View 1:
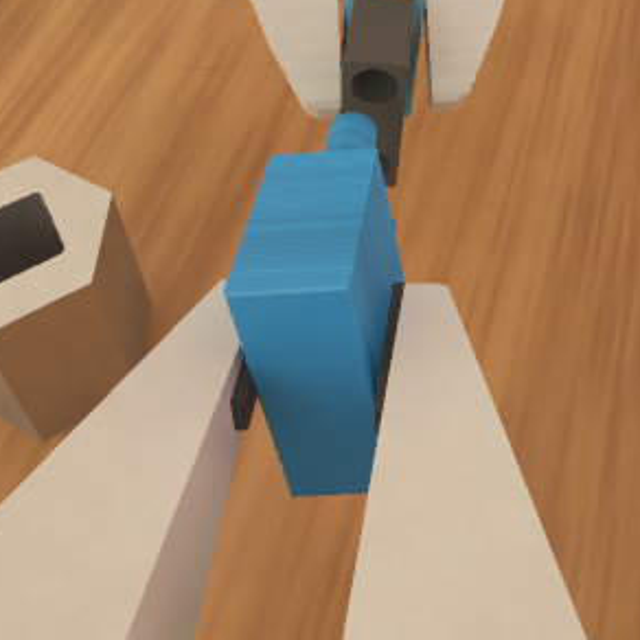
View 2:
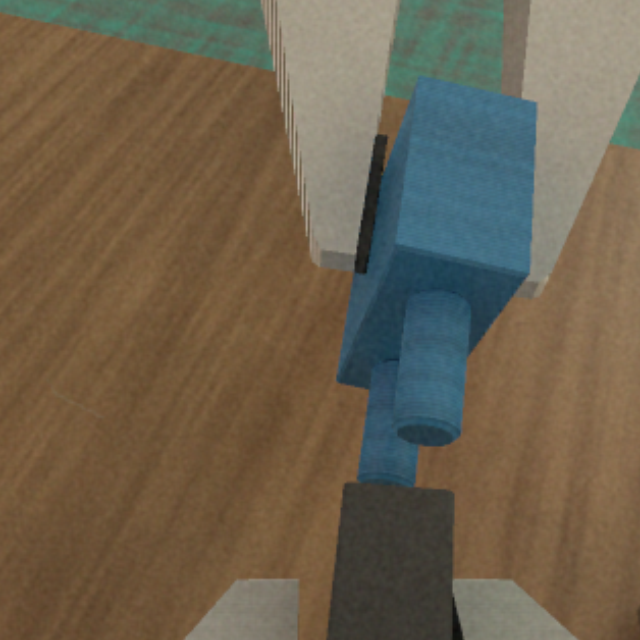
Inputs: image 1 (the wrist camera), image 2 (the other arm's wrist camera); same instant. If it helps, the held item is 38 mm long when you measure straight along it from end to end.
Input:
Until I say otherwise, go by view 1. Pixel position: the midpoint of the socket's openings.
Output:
[371, 127]
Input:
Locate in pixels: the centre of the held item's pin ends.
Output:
[364, 177]
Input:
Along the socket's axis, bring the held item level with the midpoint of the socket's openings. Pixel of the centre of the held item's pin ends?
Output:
[370, 127]
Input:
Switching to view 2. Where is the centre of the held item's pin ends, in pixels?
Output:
[403, 463]
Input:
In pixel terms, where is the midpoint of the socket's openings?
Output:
[397, 552]
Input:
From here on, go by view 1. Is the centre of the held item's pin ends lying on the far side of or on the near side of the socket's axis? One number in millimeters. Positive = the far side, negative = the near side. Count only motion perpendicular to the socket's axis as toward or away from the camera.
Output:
0.0
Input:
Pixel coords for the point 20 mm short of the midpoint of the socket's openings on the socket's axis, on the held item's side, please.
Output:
[357, 235]
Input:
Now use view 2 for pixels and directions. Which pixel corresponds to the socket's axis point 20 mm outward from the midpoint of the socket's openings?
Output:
[408, 384]
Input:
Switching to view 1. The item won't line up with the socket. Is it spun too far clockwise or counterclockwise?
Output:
It's spun 14° too far counterclockwise.
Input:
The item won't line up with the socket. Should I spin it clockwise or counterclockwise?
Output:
Spin it 14° clockwise.
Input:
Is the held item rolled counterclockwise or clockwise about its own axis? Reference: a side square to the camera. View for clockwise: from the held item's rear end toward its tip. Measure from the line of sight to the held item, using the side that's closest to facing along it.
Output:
counterclockwise
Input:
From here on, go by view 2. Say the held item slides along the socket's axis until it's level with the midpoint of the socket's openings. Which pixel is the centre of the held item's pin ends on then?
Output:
[397, 552]
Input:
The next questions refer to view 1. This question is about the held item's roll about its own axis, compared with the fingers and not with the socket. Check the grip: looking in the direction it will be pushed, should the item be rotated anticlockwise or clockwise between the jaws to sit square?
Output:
It should be rotated clockwise between the jaws.
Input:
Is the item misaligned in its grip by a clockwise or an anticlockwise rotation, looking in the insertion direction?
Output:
Anticlockwise
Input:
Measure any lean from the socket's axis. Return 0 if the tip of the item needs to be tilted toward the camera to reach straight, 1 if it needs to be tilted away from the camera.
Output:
0
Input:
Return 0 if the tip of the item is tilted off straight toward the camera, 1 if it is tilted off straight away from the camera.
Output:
1
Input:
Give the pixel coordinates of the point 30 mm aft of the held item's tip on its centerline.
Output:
[330, 341]
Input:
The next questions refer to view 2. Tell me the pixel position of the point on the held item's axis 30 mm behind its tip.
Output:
[430, 232]
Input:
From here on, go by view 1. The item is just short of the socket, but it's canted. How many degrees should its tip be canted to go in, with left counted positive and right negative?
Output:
+3°
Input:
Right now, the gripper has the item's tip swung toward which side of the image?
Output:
Right
